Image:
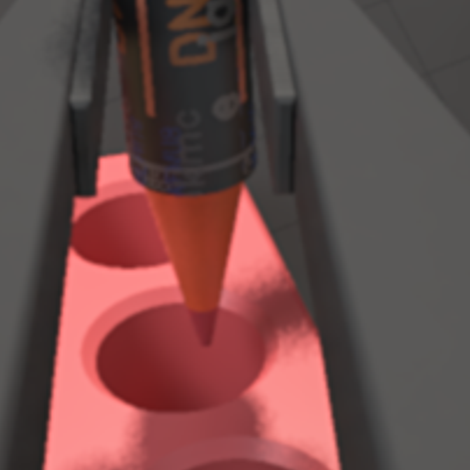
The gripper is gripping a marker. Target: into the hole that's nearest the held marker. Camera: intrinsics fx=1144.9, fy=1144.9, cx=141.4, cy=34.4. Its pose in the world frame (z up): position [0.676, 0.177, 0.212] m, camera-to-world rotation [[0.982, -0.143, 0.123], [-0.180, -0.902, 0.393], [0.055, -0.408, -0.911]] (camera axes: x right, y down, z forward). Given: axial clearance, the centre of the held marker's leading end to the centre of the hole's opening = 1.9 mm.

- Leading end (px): x=205, y=343
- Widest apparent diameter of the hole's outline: 172 px
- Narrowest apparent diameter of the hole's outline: 111 px
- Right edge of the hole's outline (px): x=265, y=337
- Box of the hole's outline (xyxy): [93, 292, 264, 403]
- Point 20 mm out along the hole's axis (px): x=168, y=216
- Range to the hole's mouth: 15.9 cm
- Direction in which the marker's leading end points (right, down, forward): [0.08, 0.92, 0.38]
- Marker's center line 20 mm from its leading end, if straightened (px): x=195, y=213
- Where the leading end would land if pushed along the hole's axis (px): x=206, y=354

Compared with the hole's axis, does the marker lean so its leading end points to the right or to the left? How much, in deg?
0°

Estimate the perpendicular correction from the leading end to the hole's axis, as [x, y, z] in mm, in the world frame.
[-3.1, 2.3, -2.1]

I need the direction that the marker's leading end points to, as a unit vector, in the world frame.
[0.00, -0.69, -0.72]

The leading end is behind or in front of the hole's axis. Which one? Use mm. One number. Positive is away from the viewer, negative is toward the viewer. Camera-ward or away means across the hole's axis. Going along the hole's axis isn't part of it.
-3

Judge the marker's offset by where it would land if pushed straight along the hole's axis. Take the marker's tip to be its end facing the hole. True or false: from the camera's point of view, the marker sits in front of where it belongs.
True
